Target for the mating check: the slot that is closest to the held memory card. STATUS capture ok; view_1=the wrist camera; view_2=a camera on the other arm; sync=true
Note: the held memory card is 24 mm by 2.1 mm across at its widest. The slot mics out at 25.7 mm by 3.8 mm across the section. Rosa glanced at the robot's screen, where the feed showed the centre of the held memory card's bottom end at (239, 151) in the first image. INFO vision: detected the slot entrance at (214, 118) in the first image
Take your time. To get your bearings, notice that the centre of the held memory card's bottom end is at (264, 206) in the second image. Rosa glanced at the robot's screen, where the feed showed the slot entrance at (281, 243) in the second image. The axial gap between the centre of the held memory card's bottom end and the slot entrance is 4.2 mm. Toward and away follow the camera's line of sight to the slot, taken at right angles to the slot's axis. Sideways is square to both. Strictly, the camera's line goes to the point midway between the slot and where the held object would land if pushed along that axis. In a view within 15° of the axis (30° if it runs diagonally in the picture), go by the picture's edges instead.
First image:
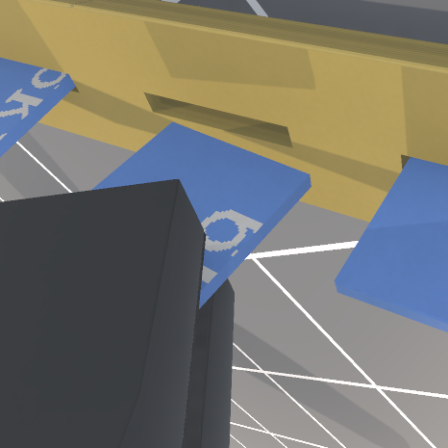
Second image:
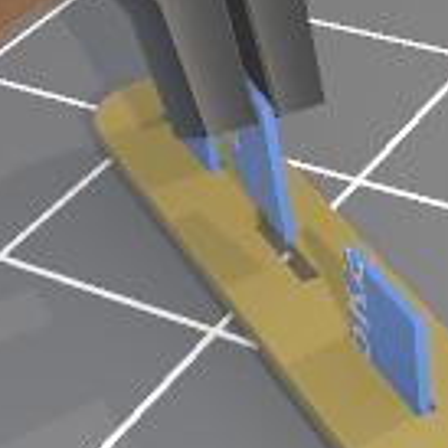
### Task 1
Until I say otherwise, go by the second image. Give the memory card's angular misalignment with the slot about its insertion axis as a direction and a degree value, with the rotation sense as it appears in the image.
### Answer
clockwise 2 deg
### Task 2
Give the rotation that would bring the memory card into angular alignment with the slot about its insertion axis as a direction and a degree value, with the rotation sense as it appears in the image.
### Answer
anticlockwise 2 deg
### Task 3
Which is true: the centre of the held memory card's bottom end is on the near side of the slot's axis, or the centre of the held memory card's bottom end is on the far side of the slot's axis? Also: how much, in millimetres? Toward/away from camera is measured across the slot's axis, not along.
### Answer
Far side, 7 mm
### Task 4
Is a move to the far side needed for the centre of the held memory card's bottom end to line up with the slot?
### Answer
No
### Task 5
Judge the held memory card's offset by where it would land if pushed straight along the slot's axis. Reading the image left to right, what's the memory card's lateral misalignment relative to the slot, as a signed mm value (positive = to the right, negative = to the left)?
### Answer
-2 mm
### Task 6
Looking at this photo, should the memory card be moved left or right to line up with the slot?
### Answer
It should be moved right.
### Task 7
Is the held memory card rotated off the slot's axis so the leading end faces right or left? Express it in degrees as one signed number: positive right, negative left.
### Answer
3
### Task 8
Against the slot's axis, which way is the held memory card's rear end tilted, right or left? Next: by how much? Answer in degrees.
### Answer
Left, 3 deg
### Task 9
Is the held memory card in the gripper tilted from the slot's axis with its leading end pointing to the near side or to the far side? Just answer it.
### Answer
Far side
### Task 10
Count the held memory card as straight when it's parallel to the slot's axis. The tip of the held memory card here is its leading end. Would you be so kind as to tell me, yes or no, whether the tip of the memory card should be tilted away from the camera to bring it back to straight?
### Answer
No
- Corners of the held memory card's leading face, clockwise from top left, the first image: (173, 121), (310, 173), (312, 185), (177, 132)
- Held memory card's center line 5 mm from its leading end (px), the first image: (215, 173)
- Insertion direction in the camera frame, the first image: [0.49, -0.74, 0.45]
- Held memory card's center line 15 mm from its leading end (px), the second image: (253, 146)
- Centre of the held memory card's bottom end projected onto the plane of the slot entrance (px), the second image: (267, 224)
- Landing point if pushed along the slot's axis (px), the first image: (255, 131)
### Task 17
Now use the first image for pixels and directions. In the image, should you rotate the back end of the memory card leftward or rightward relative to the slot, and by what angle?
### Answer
Rightward, 6°
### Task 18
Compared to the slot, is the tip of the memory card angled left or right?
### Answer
Right.
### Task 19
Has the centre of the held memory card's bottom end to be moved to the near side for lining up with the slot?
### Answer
No
